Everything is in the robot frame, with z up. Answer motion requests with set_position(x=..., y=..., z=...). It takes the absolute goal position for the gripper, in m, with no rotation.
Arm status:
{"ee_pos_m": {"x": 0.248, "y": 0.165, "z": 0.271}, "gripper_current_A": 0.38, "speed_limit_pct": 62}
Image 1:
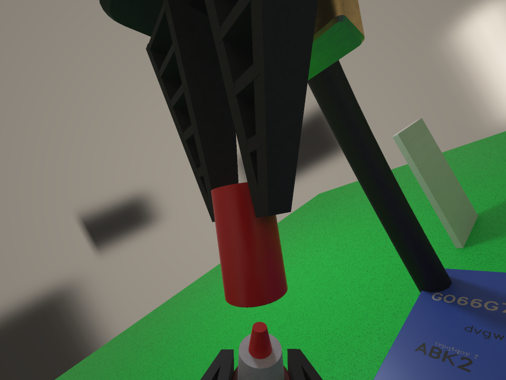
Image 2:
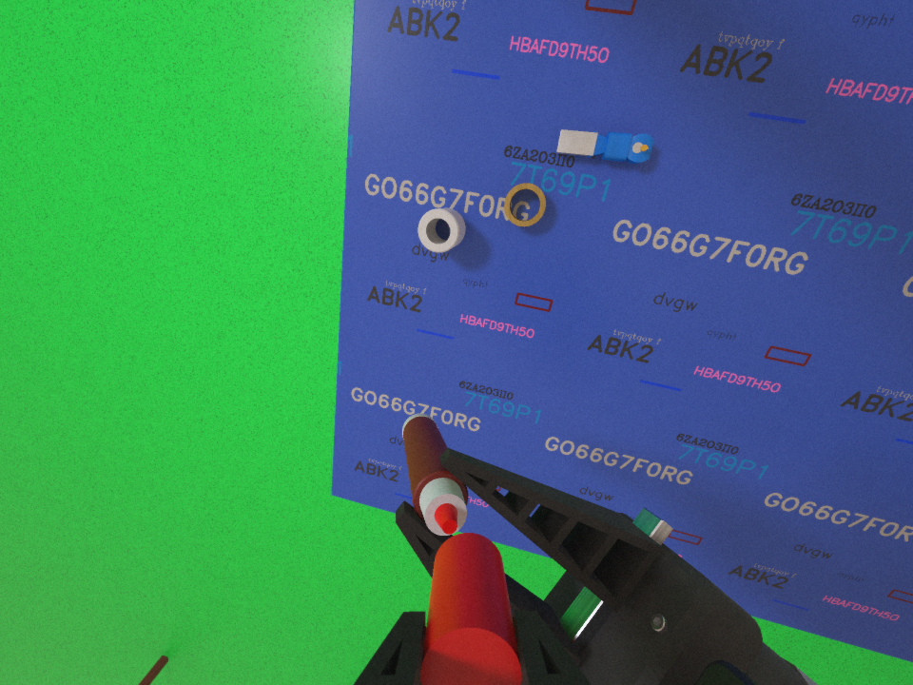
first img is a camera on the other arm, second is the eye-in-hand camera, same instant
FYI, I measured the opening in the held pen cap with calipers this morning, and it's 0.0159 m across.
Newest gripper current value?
0.38 A

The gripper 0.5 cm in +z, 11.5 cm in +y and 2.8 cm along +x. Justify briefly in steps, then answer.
Now at {"x": 0.248, "y": 0.165, "z": 0.271}
Move by {"x": 0.028, "y": 0.115, "z": 0.005}
x: 0.248 + 0.028 = 0.276
y: 0.165 + 0.115 = 0.280
z: 0.271 + 0.005 = 0.276
=> set_position(x=0.276, y=0.280, z=0.276)
